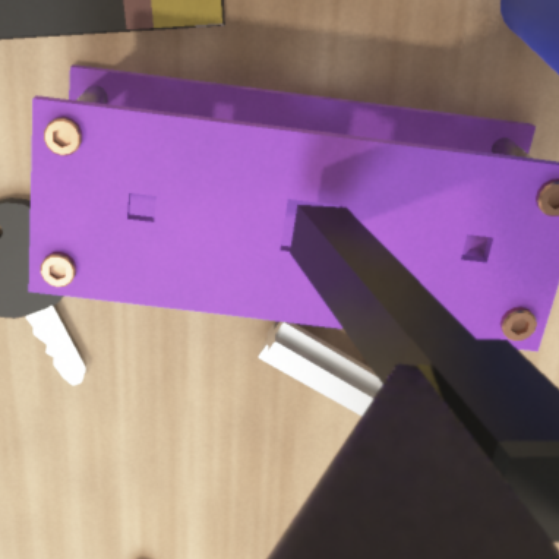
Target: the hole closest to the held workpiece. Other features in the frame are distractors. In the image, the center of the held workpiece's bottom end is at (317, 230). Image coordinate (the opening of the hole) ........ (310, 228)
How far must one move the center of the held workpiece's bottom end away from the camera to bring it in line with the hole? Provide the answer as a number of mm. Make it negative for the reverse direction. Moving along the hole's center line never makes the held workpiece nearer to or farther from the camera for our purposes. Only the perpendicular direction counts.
3

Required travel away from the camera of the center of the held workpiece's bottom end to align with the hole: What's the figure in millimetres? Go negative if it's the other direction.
3

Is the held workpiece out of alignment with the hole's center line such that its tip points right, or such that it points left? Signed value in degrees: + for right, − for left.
-12.0

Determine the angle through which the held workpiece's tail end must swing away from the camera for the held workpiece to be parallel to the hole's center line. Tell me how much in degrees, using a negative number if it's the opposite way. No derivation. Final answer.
-4.2

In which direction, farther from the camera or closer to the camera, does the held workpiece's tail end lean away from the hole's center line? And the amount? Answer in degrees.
farther, 4.2°

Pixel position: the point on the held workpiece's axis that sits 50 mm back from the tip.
(440, 376)

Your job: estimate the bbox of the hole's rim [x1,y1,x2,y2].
[279, 199, 342, 257]

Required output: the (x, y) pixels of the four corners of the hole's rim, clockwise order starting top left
(287, 199), (342, 205), (332, 257), (279, 250)

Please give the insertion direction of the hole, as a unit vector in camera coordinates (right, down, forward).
[0.01, -0.44, 0.90]

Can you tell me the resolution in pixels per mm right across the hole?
5.6

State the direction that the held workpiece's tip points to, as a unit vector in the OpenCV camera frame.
[-0.20, -0.45, 0.87]

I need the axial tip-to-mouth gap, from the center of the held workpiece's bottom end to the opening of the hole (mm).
10 mm

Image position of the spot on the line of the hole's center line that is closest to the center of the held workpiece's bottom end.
(314, 247)

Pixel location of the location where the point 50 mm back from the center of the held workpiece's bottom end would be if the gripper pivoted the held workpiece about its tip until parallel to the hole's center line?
(348, 372)

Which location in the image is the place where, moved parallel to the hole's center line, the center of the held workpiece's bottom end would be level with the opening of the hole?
(313, 211)
